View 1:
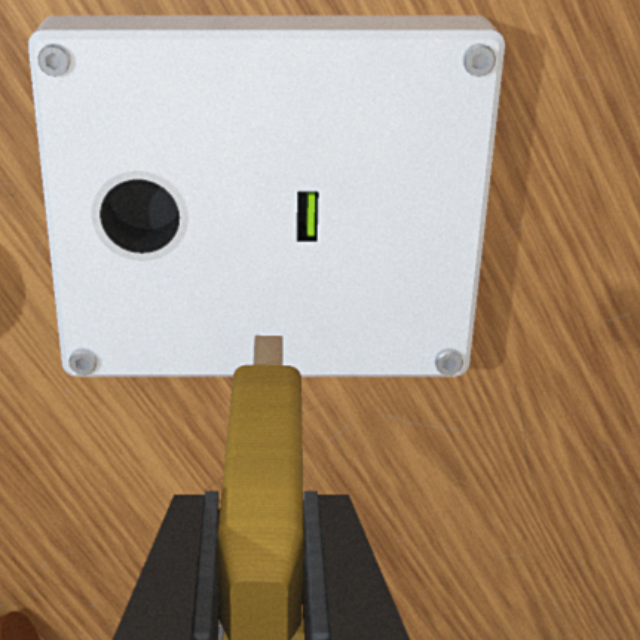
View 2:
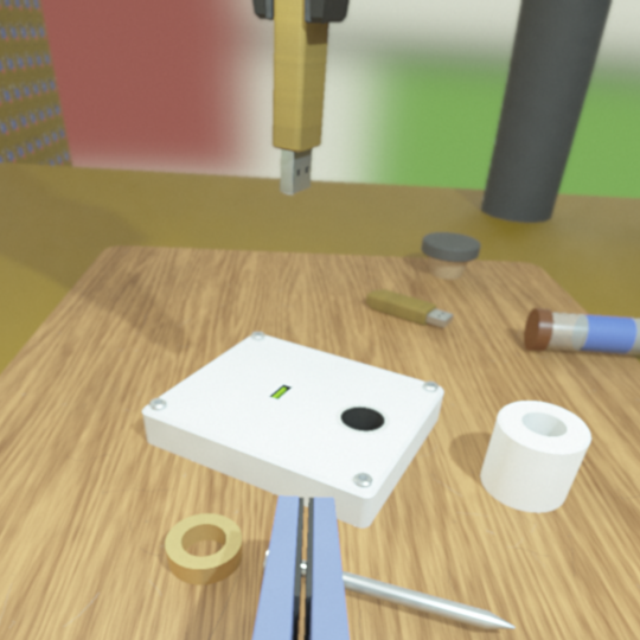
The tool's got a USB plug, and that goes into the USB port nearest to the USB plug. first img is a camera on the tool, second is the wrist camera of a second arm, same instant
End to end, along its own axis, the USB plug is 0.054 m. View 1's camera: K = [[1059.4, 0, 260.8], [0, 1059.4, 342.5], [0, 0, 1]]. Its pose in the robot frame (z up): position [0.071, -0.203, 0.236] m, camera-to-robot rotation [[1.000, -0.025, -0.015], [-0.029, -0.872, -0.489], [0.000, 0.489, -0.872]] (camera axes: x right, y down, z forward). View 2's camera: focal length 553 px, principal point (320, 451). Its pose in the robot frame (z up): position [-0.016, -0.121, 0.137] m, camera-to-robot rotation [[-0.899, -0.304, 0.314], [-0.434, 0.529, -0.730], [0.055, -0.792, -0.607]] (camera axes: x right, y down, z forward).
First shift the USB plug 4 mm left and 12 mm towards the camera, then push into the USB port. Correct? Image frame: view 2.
Not yet. That move goes the wrong way. Move the USB plug 4 mm left and 12 mm away from the camera. Then push it straight in.
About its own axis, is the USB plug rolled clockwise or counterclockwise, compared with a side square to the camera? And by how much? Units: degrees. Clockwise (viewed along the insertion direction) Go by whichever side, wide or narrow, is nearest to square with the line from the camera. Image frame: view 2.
Clockwise, 28.9 degrees
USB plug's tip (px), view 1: (268, 369)
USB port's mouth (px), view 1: (307, 216)
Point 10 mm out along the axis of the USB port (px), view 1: (309, 234)
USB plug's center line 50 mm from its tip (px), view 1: (260, 593)
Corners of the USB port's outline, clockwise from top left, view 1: (296, 190), (319, 190), (317, 242), (296, 242)
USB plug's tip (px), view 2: (295, 189)
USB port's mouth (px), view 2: (280, 391)
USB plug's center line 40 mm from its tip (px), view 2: (302, 28)
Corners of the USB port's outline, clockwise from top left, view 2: (267, 396), (283, 383), (293, 387), (278, 400)
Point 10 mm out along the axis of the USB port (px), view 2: (281, 370)
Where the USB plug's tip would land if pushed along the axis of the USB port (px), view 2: (289, 407)
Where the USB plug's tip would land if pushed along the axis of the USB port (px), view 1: (266, 181)
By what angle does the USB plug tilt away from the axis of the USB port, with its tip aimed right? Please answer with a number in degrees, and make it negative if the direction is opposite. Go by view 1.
1.4
